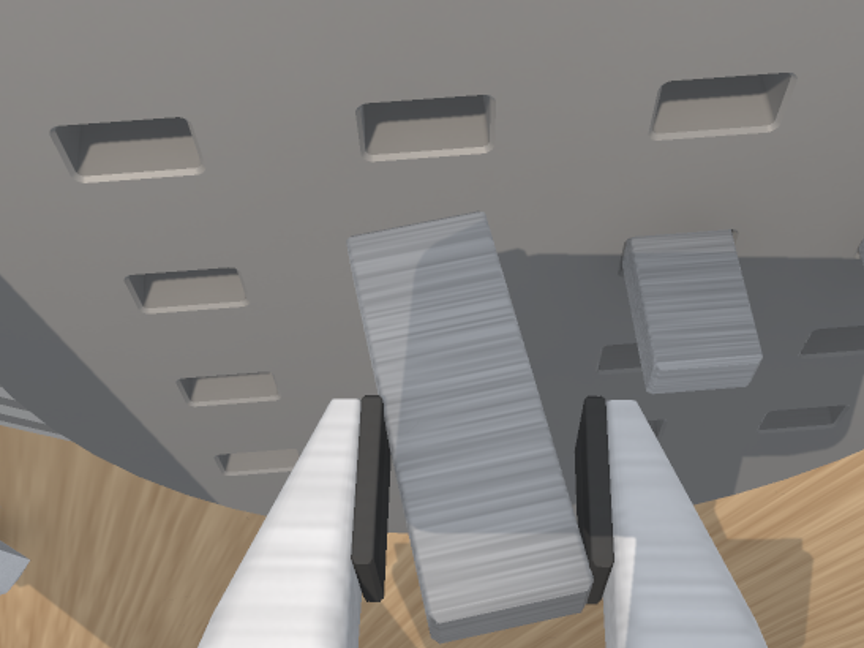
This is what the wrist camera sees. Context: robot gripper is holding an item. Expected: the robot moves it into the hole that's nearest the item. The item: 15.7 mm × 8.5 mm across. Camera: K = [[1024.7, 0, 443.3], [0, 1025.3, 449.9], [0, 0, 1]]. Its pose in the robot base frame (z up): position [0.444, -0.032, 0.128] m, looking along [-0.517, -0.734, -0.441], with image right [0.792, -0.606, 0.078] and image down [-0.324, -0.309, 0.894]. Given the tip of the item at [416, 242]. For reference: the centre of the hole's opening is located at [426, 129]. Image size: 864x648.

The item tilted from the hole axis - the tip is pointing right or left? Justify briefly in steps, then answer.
Tip at [416, 242]
30 mm back along its center line: [476, 476]
If it were straight, that would be at [436, 481]
The difference has a component of 40.2 px right
At about 9.9 px/mm, that's 40.2 / 9.9 = 4.1 mm
Its back end leans asin(4.1 / 30) = 8° that way, so its tip points left
Answer: Left
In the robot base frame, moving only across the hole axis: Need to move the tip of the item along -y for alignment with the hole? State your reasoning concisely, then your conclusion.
Move right ≈ 2.5 mm, along [0.82, -0.57, 0.00]
Move to the far side ≈ 5.7 mm, along [-0.57, -0.82, 0.00]
y: 2.5 × -0.57 + 5.7 × -0.82 = -6.1 mm
Answer: Yes
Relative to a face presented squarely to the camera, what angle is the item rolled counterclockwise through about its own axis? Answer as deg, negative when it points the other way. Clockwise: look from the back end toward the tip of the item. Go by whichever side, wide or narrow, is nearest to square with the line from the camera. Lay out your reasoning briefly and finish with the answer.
Across its tip, its midline runs from [354, 254] to [477, 230]
Square to the camera, that would run from [355, 258] to [477, 226]
So it's rolled about 6° clockwise
Answer: -6
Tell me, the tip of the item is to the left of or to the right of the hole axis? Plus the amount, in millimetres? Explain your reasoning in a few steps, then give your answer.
Tip at [416, 242], hole at [426, 129]
Gap along the axis ≈ 22.2 mm
Pushed straight in, it lands at [404, 97]
Its miss has a component of 19.5 px left
Scale that way ≈ 7.94 px/mm
Offset = 19.5 / 7.94 = 2.5 mm
Answer: 2.5 mm left
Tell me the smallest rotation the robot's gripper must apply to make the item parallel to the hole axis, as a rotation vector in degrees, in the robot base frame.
[-5, -6, 0]
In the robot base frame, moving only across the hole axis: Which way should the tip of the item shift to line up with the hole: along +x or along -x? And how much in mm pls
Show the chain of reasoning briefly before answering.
Move right ≈ 2.5 mm, along [0.82, -0.57, 0.00]
Move to the far side ≈ 5.7 mm, along [-0.57, -0.82, 0.00]
x: 2.5 × 0.82 + 5.7 × -0.57 = -1.2 mm
Answer: 1.2 mm -x
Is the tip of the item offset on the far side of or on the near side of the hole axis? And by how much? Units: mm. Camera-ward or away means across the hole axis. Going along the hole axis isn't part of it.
5.7 mm to the near side
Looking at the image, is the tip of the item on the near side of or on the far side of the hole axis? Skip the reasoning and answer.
Near side
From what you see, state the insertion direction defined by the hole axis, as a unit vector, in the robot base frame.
[0.00, 0.00, -1.00]
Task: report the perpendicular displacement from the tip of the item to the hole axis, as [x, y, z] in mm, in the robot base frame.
[-1.3, -6.1, 0.0]
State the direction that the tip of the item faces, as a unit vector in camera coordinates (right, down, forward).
[-0.21, -0.88, 0.43]
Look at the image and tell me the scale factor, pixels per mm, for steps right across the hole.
7.8
